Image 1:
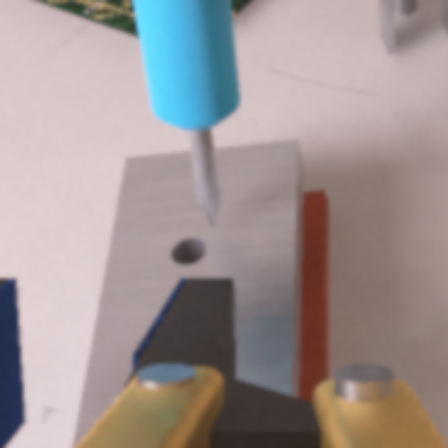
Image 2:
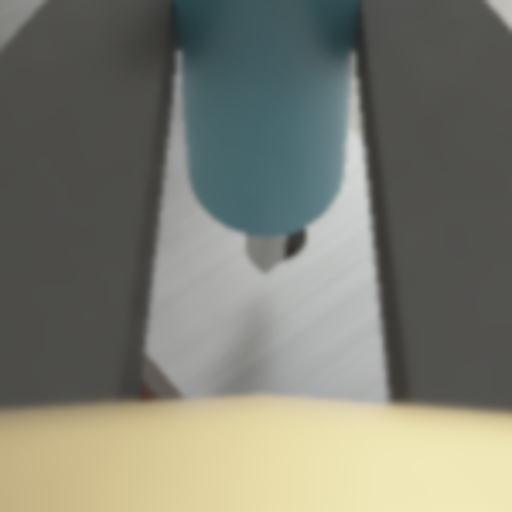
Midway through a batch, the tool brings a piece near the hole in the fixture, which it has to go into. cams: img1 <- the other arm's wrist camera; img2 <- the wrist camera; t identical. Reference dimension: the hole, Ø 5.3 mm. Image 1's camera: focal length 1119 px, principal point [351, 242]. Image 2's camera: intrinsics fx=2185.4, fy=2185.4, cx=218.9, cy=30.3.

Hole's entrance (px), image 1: [188, 251]
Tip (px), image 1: [212, 226]
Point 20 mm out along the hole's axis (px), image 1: [153, 149]
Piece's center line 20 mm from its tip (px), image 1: [197, 110]
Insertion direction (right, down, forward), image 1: [0.13, 0.68, 0.72]
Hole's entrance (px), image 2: [276, 235]
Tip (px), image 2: [265, 272]
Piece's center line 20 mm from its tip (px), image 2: [265, 171]
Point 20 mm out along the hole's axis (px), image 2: [278, 97]
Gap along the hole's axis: 0.2 cm
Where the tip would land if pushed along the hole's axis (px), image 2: [265, 282]
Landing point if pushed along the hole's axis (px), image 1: [215, 233]
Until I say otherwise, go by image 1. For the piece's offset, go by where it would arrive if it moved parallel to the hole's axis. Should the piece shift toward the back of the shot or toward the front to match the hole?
Toward the front
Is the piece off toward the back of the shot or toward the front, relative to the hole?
Toward the back
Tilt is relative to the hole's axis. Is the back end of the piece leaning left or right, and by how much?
Right, 8°
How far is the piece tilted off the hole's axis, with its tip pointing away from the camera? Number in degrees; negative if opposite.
-5
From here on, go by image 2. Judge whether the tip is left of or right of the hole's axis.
Left
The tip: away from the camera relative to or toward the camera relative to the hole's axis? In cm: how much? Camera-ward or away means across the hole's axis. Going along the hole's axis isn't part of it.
Toward, 0.5 cm
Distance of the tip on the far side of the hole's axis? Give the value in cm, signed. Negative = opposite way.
-0.5
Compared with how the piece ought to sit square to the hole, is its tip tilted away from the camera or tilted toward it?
Away from the camera
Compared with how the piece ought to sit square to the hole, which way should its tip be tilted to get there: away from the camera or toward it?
Toward it
